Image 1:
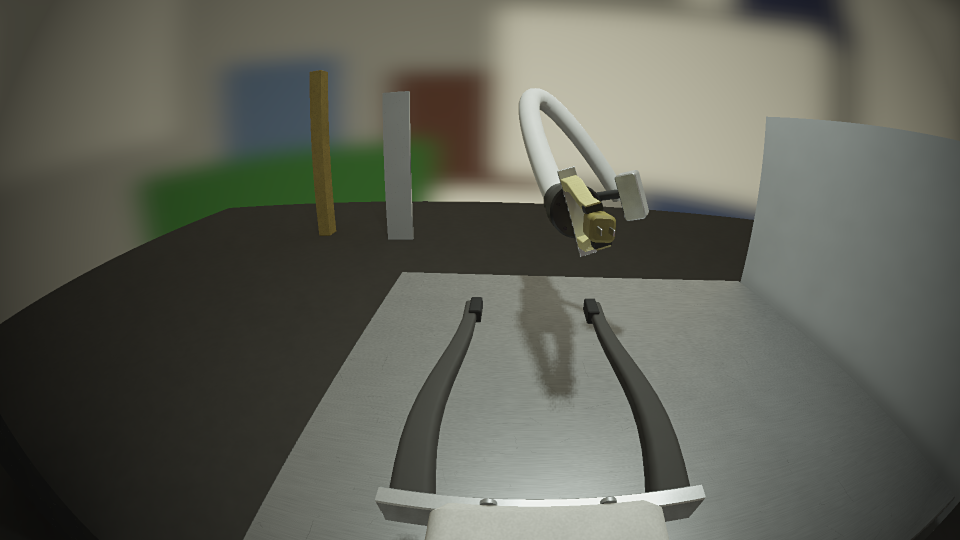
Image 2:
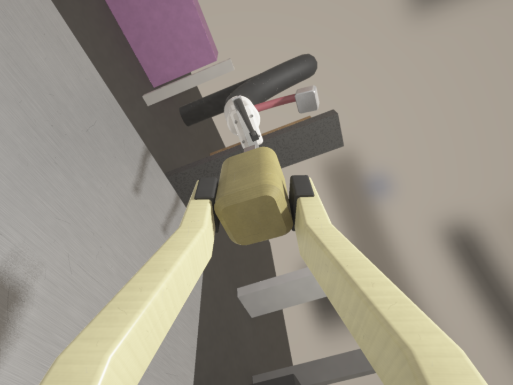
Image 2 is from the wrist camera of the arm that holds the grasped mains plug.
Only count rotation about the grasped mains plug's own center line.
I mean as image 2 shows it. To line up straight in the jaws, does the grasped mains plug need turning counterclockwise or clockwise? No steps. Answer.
Clockwise

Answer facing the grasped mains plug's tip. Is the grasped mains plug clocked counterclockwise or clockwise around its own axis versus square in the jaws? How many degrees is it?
Clockwise, 19°

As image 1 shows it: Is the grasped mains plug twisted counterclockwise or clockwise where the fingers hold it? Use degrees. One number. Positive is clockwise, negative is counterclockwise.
19

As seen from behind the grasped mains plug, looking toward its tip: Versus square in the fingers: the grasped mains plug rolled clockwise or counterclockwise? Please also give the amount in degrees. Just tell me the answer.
Counterclockwise, 19°

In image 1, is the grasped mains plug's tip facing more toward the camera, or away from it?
Toward
